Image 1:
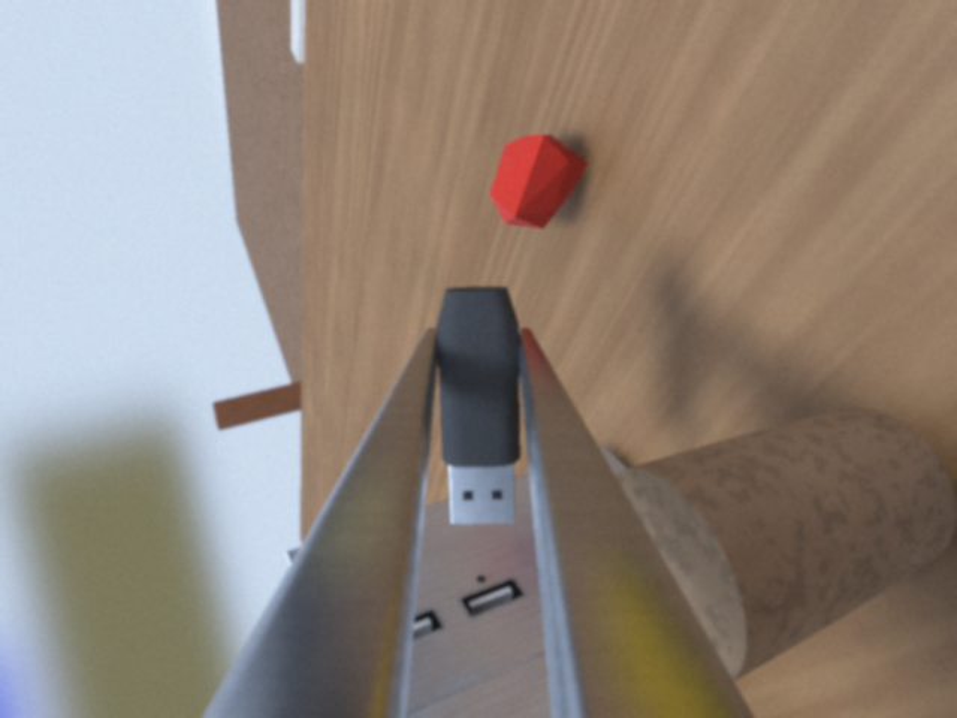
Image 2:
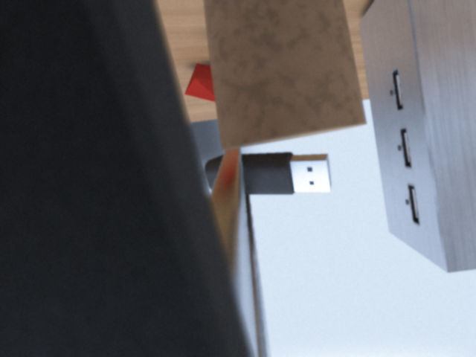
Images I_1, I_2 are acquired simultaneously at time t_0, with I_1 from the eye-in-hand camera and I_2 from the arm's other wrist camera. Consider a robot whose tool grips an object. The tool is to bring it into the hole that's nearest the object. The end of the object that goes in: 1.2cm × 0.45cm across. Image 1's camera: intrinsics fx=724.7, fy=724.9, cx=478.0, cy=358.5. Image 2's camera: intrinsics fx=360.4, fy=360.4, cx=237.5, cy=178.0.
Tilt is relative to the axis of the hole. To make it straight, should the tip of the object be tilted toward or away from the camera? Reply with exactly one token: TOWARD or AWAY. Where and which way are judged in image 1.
AWAY
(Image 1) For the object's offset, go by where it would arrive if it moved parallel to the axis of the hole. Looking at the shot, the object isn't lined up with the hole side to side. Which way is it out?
Left
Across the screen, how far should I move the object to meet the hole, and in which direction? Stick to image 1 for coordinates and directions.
1.9 mm to the right
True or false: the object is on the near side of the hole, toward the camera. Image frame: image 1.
True
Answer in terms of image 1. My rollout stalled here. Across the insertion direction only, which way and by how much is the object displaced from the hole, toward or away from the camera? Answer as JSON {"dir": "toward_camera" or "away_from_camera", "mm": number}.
{"dir": "toward_camera", "mm": 4.4}
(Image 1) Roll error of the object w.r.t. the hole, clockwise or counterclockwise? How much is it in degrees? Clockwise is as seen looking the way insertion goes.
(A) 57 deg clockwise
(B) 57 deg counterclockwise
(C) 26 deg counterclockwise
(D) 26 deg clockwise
D
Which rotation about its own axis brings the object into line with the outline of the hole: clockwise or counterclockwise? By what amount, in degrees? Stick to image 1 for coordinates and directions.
Counterclockwise, 26 deg
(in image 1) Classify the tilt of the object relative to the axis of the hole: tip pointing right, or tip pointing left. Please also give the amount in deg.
Right, 2 deg
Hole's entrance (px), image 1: (492, 597)
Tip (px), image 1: (483, 519)
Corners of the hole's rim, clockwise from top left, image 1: (460, 599), (512, 578), (524, 595), (470, 616)
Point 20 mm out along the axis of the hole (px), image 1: (493, 525)
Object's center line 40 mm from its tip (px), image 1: (477, 307)
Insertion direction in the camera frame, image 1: [0.00, 0.87, 0.50]
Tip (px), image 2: (329, 172)
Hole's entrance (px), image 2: (405, 147)
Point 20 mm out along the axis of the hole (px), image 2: (343, 158)
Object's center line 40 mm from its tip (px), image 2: (218, 174)
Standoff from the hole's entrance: 25.8 mm
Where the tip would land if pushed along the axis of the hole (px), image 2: (410, 159)
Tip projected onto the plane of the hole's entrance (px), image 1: (483, 613)
